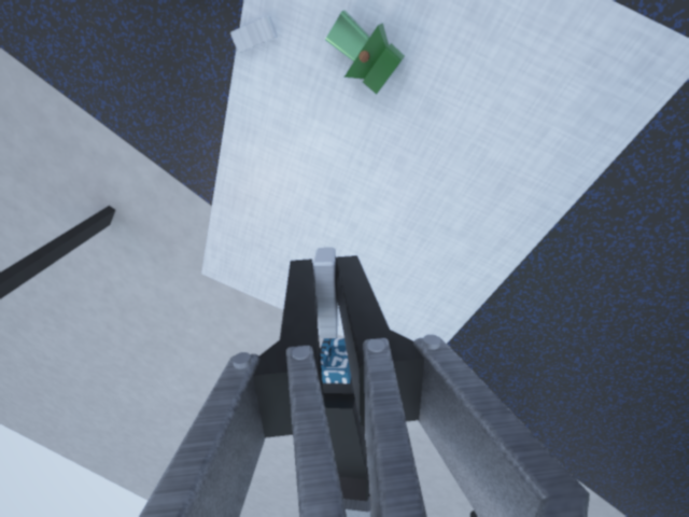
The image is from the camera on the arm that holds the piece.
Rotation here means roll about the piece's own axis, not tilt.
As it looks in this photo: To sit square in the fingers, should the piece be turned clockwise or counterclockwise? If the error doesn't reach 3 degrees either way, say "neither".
counterclockwise
